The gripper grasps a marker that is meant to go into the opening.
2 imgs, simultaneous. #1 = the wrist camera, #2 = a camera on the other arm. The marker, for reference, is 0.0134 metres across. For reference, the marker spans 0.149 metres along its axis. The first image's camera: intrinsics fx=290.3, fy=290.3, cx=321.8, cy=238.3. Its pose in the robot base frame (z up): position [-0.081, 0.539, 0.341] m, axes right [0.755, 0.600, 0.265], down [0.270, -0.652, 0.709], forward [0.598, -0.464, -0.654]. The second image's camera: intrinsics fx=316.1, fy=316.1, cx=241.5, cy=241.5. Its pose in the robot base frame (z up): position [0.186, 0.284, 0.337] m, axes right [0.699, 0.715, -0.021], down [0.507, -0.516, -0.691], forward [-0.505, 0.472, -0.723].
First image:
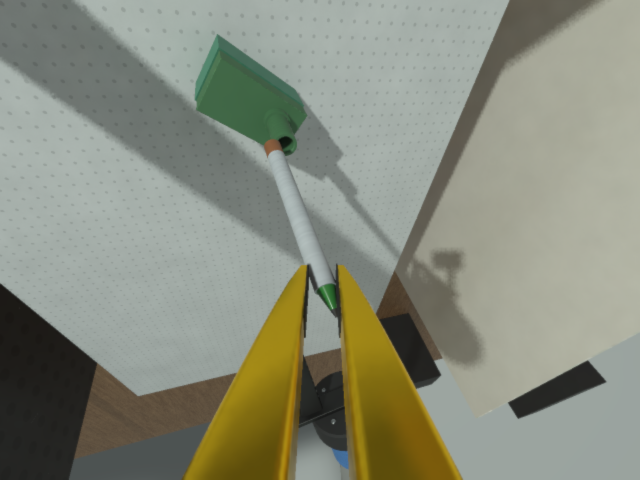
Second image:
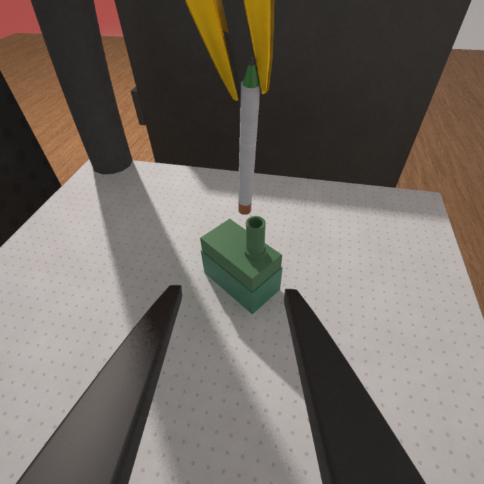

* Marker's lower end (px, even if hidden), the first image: (272, 145)
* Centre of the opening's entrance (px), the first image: (285, 145)
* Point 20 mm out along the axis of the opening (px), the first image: (289, 157)
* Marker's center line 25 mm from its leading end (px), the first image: (279, 165)
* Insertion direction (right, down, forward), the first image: [-0.26, -0.71, 0.65]
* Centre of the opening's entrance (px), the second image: (255, 222)
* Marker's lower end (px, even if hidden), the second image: (244, 210)
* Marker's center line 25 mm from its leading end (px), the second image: (245, 193)
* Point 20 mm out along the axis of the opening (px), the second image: (255, 207)
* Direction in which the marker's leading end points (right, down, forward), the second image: [-0.02, 0.58, 0.82]
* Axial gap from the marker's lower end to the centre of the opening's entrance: 9.4 mm
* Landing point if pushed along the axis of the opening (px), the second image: (244, 217)
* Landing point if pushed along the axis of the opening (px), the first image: (270, 139)
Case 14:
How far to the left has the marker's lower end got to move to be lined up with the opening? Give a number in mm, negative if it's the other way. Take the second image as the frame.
-11.3
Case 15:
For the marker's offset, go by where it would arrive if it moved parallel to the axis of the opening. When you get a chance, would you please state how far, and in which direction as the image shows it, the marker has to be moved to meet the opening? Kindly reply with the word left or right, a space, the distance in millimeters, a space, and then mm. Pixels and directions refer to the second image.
right 11.3 mm
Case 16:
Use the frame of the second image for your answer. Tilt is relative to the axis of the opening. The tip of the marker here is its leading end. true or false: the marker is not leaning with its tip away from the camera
false
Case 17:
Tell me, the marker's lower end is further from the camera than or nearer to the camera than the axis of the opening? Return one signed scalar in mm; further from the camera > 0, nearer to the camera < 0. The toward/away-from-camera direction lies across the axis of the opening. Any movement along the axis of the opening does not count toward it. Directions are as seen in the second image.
7.9
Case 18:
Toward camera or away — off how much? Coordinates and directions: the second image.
7.9 mm away from the camera.
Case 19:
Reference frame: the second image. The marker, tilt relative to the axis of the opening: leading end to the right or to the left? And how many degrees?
Left, 3°
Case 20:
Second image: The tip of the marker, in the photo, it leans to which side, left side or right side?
left
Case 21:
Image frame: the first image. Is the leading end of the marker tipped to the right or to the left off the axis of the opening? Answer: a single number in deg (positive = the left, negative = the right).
2
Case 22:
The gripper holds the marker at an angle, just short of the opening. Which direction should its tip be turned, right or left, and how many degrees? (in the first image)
Right, 2 degrees
